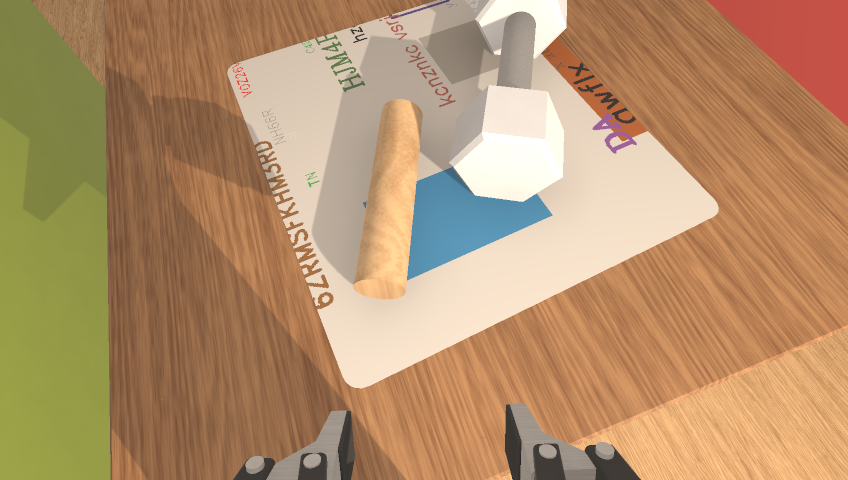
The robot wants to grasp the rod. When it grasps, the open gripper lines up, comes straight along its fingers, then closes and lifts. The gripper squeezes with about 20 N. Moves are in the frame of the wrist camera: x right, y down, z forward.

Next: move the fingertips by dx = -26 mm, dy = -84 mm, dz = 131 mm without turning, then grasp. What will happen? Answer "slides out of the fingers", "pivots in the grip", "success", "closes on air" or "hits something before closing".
success

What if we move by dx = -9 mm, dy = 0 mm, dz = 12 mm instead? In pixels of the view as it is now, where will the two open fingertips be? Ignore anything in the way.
[333, 418] and [474, 413]
